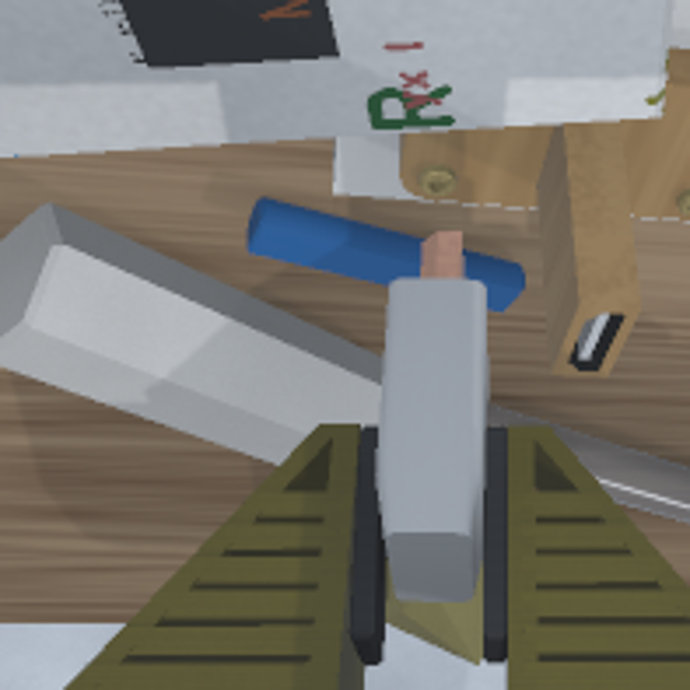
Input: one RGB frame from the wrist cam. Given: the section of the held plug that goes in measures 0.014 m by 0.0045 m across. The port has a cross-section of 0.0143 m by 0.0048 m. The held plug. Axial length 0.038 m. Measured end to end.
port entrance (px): x=593, y=343
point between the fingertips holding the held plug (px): x=436, y=446
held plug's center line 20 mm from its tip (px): x=437, y=416
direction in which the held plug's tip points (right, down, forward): [-0.01, -0.87, 0.50]
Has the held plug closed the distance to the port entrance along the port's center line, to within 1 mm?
yes
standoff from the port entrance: 0.0006 m
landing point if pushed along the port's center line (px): x=444, y=264
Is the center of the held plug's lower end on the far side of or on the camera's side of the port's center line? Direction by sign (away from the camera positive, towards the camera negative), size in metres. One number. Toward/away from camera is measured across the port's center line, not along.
-0.0197
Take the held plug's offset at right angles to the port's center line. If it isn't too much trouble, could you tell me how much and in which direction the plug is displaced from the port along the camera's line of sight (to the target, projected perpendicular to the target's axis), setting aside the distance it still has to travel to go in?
19.7 mm toward the camera
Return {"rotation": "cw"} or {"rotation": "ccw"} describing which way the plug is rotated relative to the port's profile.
{"rotation": "ccw"}
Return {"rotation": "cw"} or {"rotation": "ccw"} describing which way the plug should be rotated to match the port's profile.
{"rotation": "cw"}
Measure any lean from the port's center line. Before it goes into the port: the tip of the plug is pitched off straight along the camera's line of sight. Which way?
Away from the lens
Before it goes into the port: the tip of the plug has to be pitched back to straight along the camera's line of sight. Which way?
Toward the lens
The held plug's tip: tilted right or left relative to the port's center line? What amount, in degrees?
3° right
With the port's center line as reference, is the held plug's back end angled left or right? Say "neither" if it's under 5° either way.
neither
